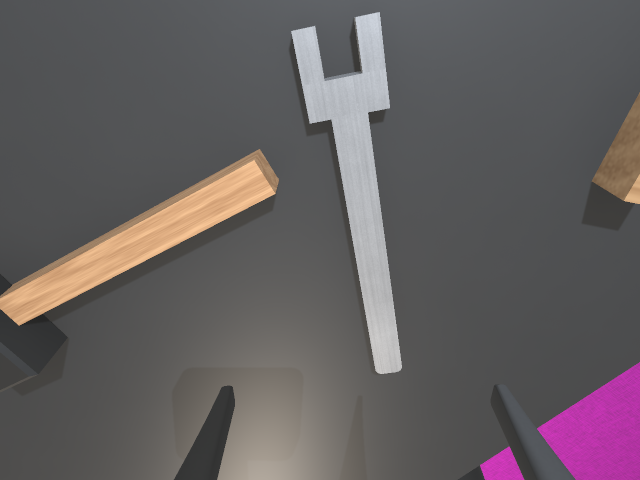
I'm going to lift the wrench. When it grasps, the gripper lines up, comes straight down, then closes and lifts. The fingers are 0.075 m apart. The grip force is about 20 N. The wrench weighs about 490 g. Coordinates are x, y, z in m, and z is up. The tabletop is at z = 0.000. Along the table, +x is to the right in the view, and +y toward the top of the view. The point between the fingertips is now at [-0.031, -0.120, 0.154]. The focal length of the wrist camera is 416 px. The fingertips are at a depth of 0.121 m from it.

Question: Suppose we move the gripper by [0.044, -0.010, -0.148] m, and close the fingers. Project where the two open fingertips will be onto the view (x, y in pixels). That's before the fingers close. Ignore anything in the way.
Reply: [353, 214] and [475, 213]

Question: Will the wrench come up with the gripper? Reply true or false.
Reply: false
